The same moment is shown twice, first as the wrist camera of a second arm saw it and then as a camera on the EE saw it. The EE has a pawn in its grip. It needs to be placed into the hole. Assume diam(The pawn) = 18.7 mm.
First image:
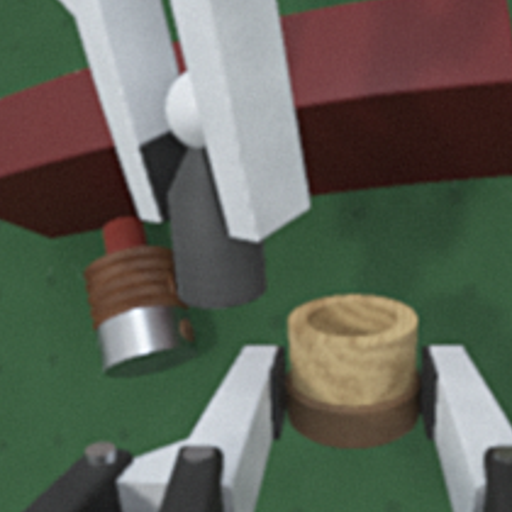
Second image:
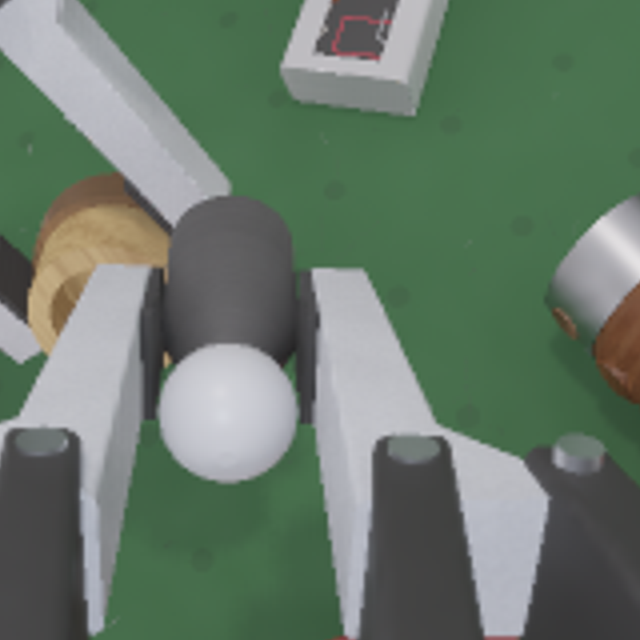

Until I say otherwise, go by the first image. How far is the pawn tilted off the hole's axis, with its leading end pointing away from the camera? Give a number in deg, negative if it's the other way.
0.0

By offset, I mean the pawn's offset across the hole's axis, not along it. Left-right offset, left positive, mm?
27.2 mm

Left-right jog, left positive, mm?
-27.2 mm

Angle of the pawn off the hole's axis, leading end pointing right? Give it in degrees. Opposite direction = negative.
0.0

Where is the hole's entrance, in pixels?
(352, 318)

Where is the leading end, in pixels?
(223, 292)

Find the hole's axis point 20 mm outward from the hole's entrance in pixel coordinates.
(351, 227)

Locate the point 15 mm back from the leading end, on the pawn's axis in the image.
(217, 223)

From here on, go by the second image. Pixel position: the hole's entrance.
(108, 317)

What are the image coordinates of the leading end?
(231, 247)

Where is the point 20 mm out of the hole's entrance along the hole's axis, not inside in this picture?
(94, 392)

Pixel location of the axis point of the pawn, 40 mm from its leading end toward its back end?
(227, 420)

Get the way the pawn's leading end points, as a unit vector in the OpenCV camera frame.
[0.02, -0.57, 0.82]

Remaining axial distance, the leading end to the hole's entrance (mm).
7.1 mm

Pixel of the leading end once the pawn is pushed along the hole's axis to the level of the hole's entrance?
(231, 224)

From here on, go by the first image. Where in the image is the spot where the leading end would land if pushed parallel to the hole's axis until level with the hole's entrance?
(226, 323)
